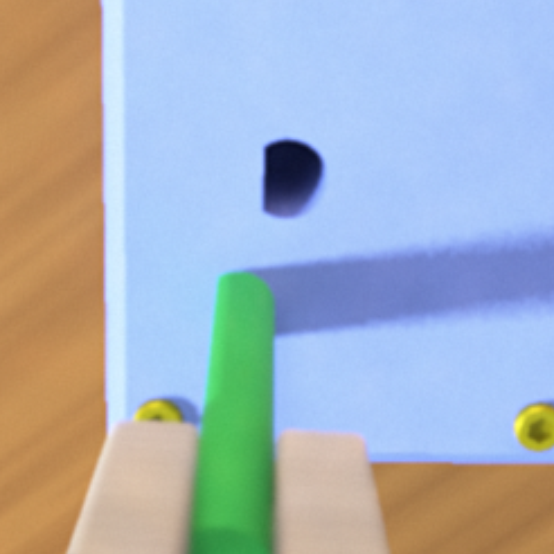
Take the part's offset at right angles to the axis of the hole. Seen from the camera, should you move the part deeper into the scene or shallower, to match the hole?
Shallower

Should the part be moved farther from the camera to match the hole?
No

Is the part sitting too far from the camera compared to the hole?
Yes

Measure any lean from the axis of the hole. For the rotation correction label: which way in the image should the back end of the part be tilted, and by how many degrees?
Right, 3.1°

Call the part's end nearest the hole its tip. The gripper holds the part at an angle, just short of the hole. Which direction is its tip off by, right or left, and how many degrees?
Right, 3.1 degrees

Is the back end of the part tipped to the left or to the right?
left

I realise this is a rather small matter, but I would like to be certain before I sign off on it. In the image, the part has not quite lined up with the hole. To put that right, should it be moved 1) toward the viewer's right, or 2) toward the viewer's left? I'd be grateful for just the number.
1

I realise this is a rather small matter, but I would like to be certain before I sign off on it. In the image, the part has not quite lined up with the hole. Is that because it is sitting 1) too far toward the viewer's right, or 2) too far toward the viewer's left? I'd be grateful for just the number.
2

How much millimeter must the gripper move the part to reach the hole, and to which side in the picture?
7.0 mm to the right
